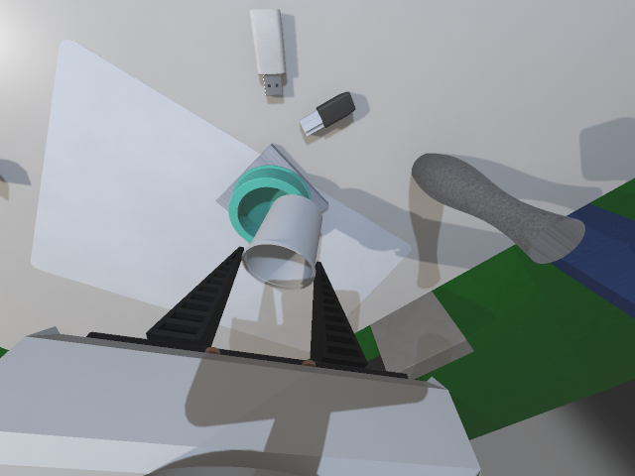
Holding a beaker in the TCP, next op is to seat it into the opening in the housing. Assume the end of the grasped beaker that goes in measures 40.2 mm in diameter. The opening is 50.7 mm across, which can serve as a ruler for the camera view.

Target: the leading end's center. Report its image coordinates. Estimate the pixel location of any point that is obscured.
(296, 216)
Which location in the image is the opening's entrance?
(269, 216)
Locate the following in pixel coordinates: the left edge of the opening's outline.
(237, 211)
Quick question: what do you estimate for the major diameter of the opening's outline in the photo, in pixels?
65 px
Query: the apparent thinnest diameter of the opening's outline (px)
54 px
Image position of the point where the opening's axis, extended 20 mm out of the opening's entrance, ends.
(266, 230)
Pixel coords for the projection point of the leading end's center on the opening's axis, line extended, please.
(268, 221)
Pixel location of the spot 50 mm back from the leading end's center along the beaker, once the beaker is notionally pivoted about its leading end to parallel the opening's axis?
(294, 257)
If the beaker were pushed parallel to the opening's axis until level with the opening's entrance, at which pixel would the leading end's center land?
(296, 211)
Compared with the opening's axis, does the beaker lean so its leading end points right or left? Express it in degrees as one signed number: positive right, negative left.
9.4
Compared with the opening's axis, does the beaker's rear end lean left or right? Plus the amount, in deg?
left, 9.4°
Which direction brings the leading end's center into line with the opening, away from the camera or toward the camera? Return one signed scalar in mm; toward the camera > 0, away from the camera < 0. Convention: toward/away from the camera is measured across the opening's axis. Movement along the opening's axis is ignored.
-8.7
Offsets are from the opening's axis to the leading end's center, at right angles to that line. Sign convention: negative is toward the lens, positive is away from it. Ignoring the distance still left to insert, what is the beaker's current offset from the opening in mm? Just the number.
-8.7
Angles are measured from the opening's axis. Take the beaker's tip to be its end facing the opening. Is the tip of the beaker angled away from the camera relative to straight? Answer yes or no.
no
